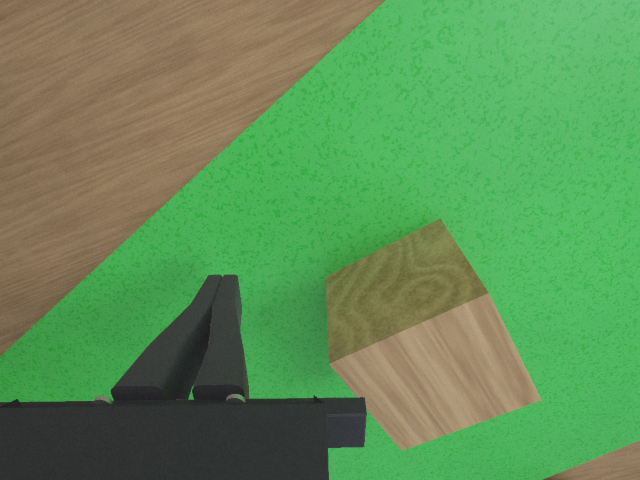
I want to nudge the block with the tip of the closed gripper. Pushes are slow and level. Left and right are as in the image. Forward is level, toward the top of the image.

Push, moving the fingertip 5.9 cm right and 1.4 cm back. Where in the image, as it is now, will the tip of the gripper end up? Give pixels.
[364, 318]

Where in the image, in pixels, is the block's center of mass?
[421, 331]

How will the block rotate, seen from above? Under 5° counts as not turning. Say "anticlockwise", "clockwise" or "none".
none
